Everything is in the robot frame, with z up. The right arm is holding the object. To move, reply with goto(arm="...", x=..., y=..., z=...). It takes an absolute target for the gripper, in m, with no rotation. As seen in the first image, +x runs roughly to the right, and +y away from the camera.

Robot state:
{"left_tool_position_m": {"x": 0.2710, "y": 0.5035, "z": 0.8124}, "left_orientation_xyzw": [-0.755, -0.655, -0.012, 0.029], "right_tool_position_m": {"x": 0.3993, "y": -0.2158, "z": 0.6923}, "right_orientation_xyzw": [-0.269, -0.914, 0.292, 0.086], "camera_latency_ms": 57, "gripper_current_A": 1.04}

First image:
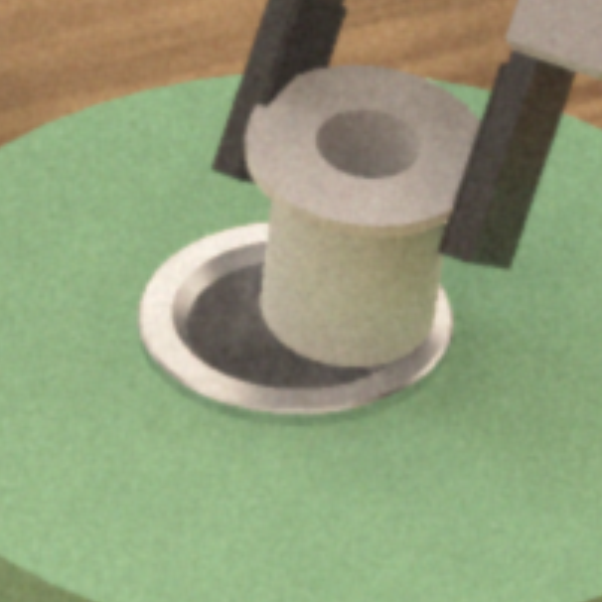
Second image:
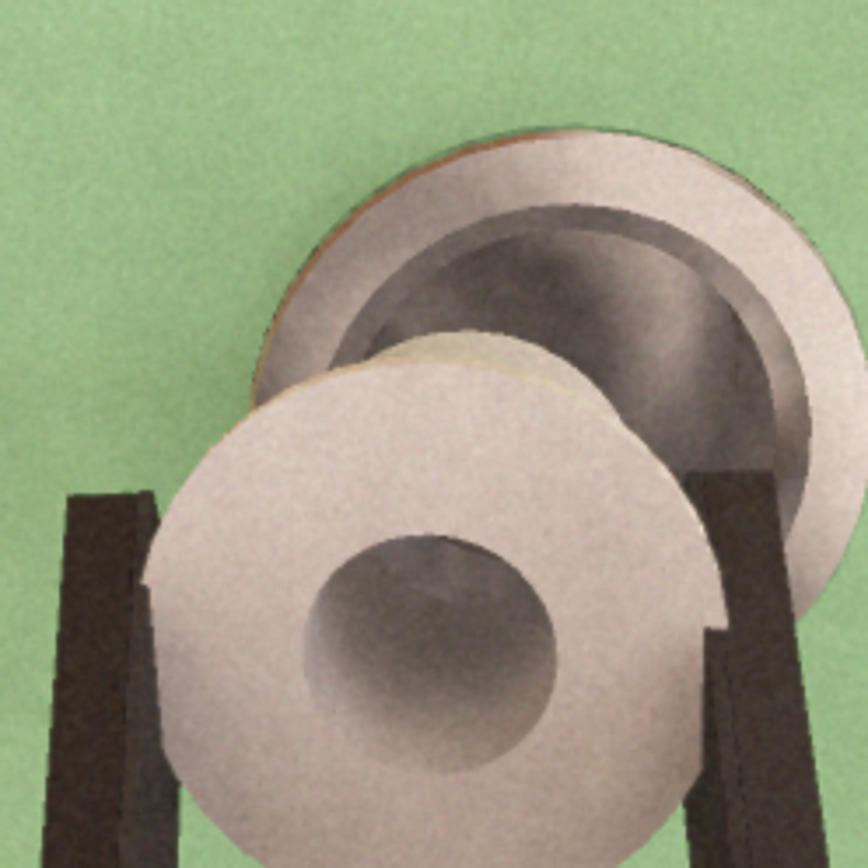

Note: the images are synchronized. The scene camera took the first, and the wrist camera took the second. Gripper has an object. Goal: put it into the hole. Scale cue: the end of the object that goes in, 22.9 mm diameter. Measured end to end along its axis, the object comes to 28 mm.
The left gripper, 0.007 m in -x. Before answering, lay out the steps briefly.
Now at {"x": 0.2710, "y": 0.5035, "z": 0.8124}
Move by {"x": -0.0070, "y": 0.0000, "z": 0.0000}
x: 0.2710 - 0.0070 = 0.2640
y: 0.5035 + 0.0000 = 0.5035
z: 0.8124 + 0.0000 = 0.8124
Final answer: goto(arm="left", x=0.2640, y=0.5035, z=0.8124)

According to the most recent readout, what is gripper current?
1.04 A
